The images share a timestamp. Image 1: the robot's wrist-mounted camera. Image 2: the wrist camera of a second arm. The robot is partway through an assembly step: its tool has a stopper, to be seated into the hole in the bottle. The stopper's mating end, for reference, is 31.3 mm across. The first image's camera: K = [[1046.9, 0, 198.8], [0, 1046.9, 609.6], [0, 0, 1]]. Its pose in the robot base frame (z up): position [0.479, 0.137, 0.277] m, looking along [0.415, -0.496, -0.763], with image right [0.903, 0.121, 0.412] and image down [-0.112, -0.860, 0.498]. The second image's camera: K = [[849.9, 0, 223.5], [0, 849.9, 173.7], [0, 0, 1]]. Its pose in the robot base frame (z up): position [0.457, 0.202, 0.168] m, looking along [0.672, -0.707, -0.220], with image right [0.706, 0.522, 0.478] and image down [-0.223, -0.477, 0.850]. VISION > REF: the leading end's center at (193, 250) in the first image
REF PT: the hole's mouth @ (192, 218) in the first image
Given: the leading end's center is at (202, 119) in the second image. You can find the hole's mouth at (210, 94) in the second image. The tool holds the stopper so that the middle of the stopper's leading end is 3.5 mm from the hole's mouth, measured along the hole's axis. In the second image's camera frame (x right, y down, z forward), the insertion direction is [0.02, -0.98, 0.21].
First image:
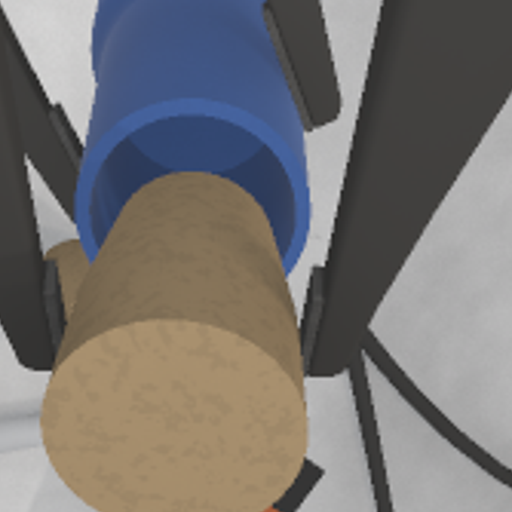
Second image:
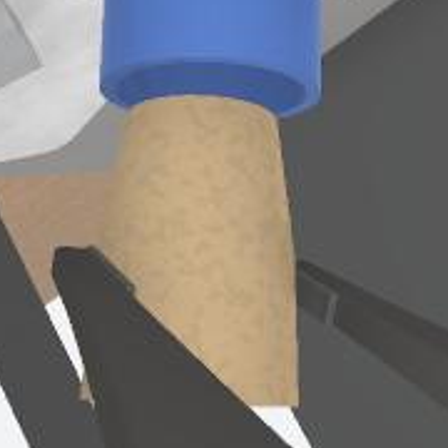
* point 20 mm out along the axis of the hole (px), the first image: (189, 292)
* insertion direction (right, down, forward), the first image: [0.02, -0.76, 0.65]
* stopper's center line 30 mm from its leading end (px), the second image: (194, 301)
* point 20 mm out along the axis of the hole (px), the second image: (207, 215)
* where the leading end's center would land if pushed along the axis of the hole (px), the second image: (202, 99)
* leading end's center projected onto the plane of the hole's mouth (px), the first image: (193, 238)
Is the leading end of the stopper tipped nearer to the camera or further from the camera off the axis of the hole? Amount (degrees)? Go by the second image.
further, 2°
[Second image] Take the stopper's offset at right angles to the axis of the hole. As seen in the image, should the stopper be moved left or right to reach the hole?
Right
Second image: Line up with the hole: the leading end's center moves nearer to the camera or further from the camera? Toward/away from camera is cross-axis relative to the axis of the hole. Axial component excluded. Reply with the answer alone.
nearer
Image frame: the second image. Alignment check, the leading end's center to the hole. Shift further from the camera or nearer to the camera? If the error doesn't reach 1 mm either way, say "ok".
nearer
